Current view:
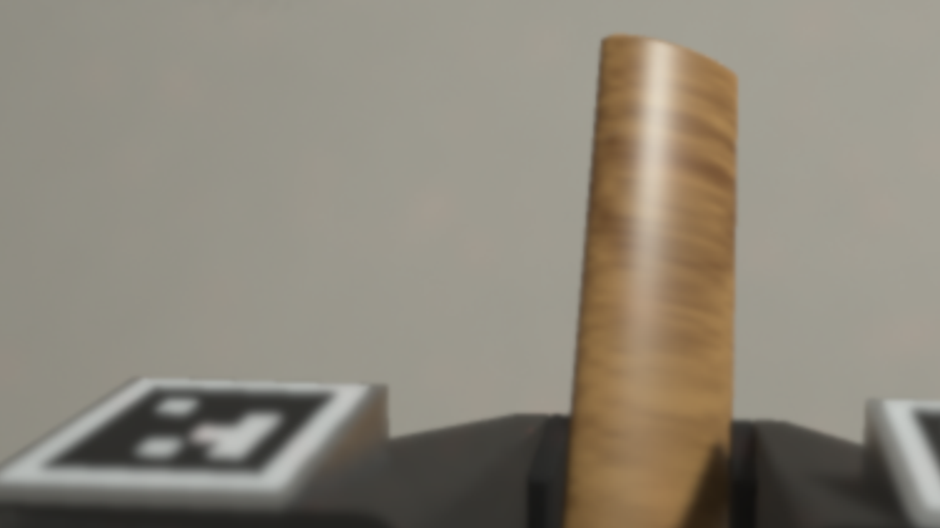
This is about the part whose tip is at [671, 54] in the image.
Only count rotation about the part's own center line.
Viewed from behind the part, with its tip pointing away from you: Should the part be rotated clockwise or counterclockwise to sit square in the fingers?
counterclockwise
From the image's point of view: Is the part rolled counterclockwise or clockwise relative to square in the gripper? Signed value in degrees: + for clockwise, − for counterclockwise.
+27
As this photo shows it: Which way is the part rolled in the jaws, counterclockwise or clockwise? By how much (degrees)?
27 deg clockwise
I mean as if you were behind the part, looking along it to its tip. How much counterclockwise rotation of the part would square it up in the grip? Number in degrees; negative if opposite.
+27
